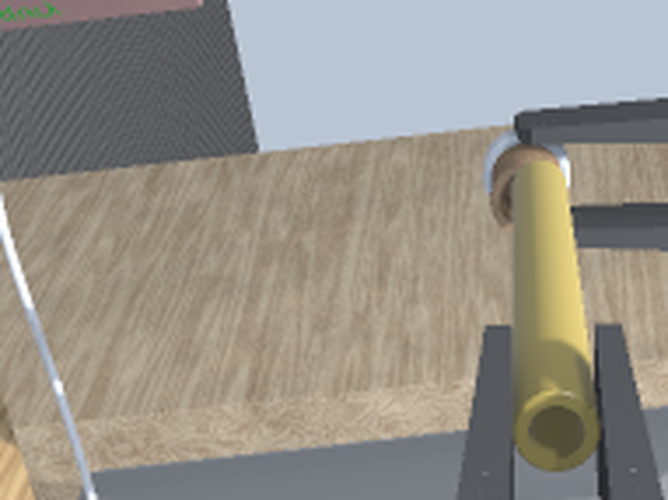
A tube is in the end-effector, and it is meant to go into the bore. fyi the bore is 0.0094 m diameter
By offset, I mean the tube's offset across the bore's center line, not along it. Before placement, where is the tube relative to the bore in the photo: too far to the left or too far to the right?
It's too far to the right.
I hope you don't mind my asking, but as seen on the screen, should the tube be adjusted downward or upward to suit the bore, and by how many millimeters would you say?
Downward, 3.2 mm
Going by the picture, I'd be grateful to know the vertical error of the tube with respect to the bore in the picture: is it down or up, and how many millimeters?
Up, 3.2 mm
